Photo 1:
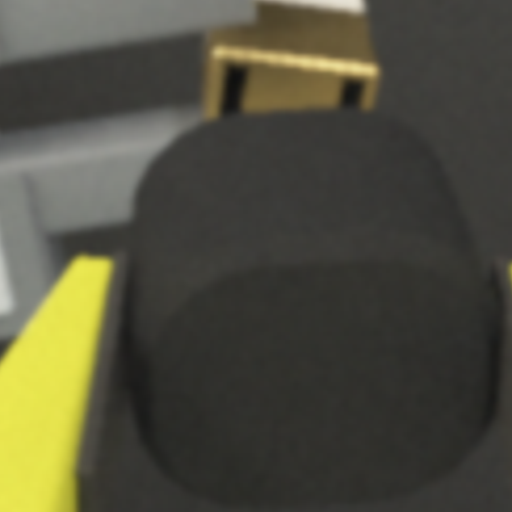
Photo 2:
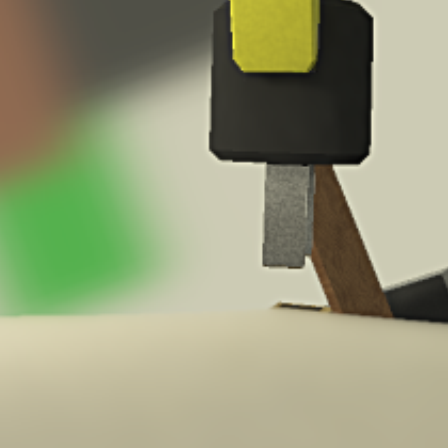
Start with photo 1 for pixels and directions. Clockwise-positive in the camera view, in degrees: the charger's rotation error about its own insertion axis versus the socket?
-10.1°

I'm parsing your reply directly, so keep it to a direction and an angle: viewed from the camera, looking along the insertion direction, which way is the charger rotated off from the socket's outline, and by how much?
counterclockwise 10.1°

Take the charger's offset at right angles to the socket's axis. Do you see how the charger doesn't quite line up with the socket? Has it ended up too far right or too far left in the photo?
It's ended up too far left.

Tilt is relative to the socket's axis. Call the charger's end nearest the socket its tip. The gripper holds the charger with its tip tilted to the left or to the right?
The tip is tilted to the left.

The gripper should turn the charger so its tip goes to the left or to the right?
So the tip goes to the right.
